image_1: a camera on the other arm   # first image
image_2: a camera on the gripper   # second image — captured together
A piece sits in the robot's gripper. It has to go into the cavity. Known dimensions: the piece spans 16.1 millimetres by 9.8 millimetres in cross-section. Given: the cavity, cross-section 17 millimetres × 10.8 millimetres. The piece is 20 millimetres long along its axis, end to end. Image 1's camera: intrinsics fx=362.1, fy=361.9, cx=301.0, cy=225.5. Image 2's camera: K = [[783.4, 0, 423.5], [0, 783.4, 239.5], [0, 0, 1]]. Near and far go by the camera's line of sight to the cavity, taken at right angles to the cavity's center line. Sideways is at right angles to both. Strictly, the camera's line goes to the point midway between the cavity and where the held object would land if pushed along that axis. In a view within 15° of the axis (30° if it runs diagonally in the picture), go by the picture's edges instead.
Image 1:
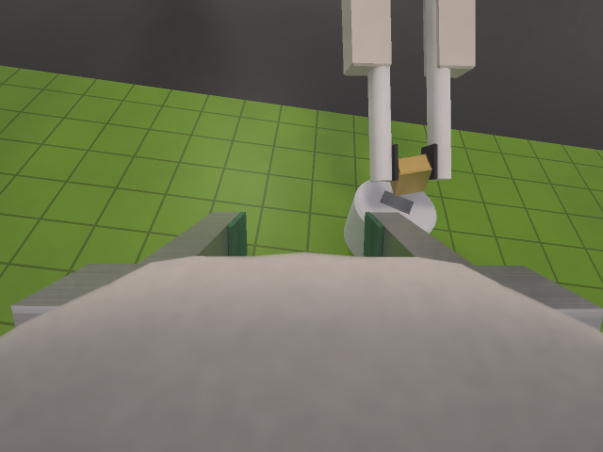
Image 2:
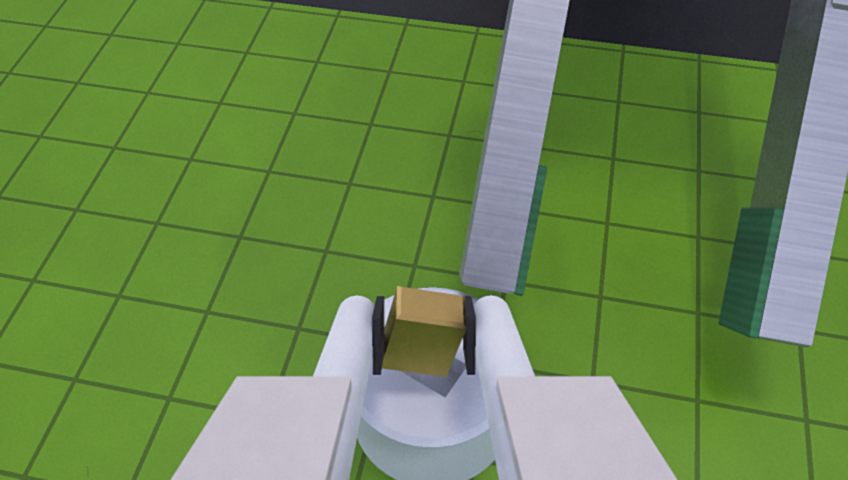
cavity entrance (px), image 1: [396, 202]
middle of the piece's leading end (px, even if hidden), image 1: [406, 187]
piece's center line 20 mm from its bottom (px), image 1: [412, 163]
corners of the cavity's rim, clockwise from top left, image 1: [384, 190], [413, 201], [409, 214], [379, 202]
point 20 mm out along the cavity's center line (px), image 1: [409, 175]
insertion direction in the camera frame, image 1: [-0.11, 0.63, 0.77]
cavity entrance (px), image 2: [428, 364]
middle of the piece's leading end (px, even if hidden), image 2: [413, 358]
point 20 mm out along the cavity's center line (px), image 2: [427, 324]
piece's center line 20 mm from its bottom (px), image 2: [431, 305]
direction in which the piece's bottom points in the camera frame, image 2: [-0.22, 0.70, 0.68]
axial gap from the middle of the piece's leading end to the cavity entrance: 8.8 mm
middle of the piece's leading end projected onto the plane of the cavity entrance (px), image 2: [414, 374]
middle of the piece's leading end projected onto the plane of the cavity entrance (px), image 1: [401, 198]
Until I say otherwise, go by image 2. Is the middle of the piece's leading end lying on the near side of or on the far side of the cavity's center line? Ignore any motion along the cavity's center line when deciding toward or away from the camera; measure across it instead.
near side
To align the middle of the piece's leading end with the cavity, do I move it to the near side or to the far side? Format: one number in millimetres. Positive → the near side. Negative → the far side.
-2.7
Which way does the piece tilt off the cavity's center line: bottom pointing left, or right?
left
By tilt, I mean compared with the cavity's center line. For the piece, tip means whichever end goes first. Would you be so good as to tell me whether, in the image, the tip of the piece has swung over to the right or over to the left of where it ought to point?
It has swung 14.0° over to the left.
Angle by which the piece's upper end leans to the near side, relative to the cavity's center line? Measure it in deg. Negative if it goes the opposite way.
-8.5
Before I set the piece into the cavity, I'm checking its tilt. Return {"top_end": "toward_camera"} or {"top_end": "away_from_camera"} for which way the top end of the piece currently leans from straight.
{"top_end": "away_from_camera"}
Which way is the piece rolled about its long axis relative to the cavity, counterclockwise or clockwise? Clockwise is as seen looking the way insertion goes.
counterclockwise
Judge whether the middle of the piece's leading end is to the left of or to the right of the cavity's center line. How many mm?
left, 3.7 mm
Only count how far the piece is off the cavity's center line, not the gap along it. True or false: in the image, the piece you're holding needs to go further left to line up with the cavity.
False
